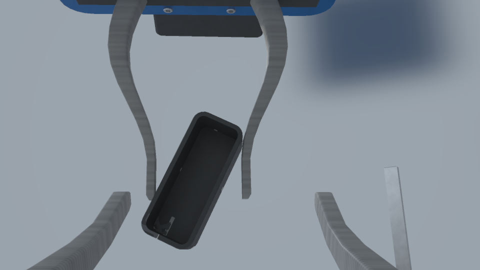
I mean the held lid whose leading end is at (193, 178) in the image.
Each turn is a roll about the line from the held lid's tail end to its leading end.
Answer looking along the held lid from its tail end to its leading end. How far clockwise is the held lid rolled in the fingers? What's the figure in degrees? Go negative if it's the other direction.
-26.1
